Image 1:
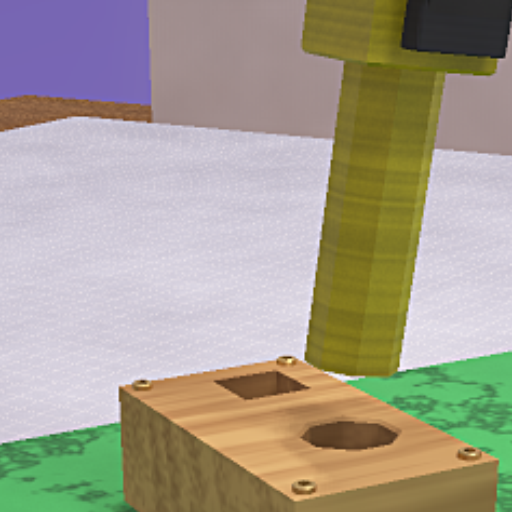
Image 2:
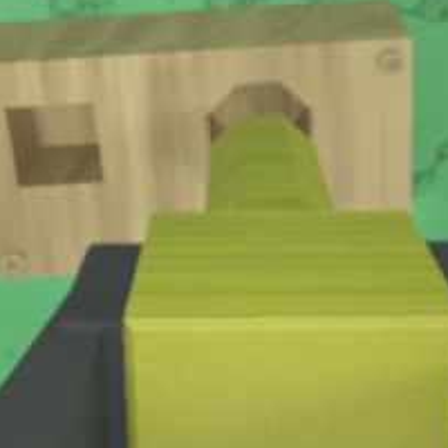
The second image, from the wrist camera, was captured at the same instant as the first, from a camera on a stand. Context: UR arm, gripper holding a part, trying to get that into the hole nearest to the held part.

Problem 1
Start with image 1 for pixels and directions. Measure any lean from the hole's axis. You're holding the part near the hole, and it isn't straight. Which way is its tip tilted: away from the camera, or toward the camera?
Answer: toward

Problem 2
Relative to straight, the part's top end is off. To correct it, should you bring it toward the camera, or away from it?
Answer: toward

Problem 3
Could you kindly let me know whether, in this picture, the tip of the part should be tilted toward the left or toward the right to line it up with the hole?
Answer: The tip should be tilted toward the right.

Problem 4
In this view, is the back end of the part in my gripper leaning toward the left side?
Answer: No

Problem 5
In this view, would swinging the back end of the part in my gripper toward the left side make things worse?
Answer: No
